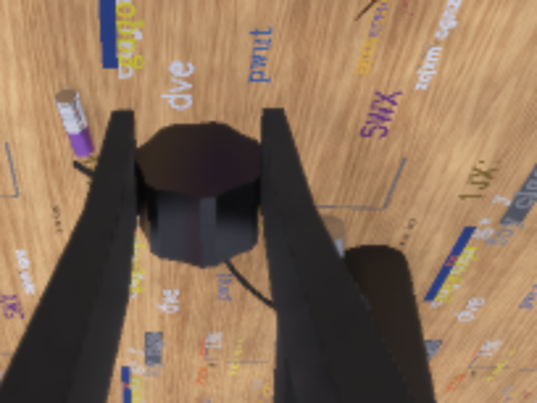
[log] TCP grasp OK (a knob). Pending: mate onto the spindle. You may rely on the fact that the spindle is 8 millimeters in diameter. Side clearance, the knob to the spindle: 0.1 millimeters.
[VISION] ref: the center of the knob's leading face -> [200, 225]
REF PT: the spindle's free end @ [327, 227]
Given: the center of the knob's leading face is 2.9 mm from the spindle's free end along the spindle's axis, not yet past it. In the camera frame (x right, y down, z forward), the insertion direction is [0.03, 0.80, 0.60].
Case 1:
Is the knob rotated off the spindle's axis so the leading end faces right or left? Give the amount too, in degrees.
Left, 1°

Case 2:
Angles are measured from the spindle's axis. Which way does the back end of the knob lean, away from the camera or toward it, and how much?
Away from the camera, 4 degrees.

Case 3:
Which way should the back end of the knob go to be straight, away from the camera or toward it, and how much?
Toward the camera, 4 degrees.

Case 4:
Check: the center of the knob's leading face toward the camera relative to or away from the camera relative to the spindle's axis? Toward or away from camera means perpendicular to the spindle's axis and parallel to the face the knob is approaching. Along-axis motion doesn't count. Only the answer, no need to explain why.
Toward

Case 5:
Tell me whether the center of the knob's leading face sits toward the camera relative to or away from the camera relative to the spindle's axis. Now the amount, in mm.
Toward, 4 mm

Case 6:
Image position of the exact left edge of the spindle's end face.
[307, 226]

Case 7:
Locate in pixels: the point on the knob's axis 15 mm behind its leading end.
[199, 166]

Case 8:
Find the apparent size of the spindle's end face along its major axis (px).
38 px

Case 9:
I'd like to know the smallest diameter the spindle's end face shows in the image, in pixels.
27 px

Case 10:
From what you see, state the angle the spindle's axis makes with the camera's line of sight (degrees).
45°

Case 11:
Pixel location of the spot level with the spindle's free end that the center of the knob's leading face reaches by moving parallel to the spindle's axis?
[200, 235]
